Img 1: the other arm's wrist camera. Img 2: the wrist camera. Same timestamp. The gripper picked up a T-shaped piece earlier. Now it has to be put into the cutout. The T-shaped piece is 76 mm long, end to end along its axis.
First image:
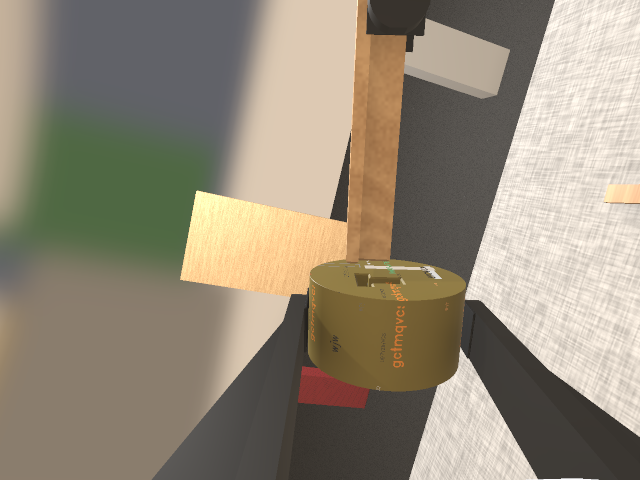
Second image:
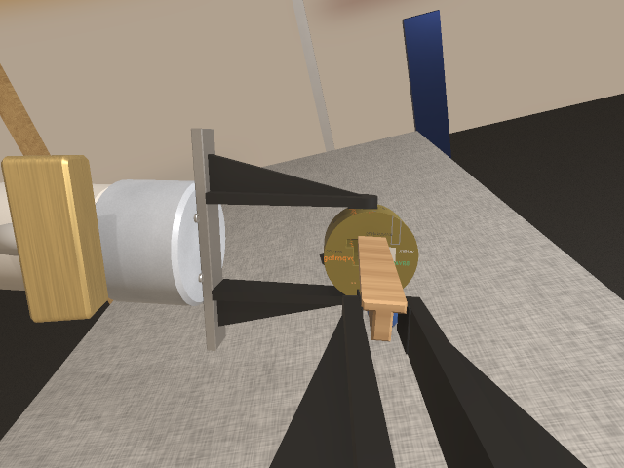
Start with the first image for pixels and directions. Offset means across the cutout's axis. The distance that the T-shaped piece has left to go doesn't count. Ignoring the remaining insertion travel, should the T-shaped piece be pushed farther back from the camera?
No.
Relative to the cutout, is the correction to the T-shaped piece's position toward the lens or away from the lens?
Toward the lens
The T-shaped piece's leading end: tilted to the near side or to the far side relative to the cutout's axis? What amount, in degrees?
far side, 4 deg
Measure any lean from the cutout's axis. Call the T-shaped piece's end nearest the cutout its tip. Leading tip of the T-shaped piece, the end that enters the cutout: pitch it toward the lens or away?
Toward the lens
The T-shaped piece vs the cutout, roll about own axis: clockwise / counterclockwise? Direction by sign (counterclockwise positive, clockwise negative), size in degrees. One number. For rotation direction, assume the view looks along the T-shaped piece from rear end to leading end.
-2
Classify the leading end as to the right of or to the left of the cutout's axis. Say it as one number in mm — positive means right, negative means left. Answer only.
-4.1
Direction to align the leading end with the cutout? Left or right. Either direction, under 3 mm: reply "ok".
right
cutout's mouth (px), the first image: [379, 280]
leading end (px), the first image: [367, 258]
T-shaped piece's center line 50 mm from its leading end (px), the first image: [377, 87]
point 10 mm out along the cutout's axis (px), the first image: [381, 247]
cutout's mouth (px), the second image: [360, 252]
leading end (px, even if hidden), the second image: [370, 249]
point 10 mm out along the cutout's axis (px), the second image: [361, 258]
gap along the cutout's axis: 5.5 mm
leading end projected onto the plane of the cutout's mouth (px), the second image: [369, 246]
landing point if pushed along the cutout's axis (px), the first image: [366, 275]
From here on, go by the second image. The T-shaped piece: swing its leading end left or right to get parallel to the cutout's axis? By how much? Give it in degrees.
left, 4 deg
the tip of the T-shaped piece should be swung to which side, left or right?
left
